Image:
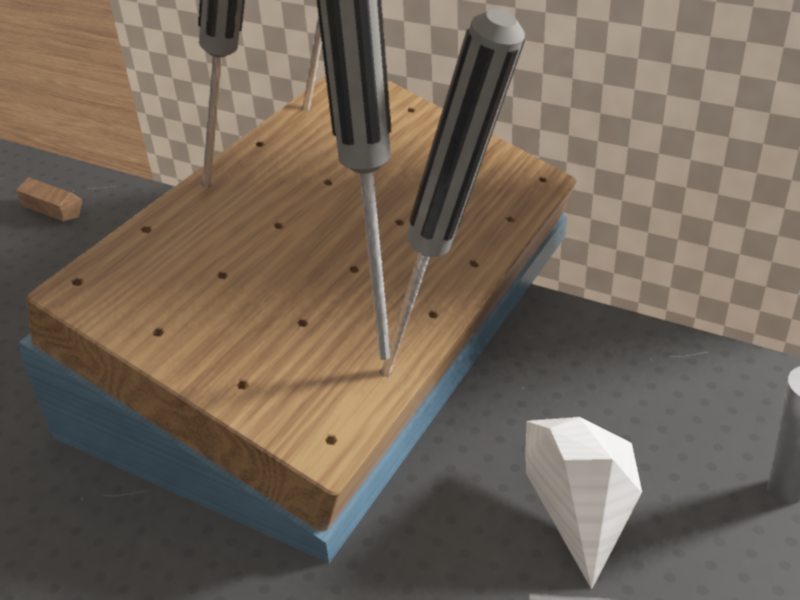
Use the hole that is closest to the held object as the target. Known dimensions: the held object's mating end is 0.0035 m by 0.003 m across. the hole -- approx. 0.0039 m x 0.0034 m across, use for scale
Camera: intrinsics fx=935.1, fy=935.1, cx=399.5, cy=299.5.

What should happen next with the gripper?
Swing the held object's tail end 17 degrees right and 6 degrees toward the camera, pivoting on its tip. Turn it 9 degrees counterclockwise, as seen from its tail end. Shift the held object 9 mm left and 8 mm toward the camera. Then push it straight in.
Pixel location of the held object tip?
(384, 357)
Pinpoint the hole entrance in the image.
(330, 439)
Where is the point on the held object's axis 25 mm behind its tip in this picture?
(377, 291)
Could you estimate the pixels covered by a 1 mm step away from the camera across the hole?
2.5
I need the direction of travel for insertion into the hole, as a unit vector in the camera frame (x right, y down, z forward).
[-0.21, 0.67, 0.71]
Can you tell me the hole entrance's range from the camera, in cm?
30.8 cm
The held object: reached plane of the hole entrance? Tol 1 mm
No
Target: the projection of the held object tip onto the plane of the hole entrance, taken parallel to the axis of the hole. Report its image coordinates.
(362, 427)
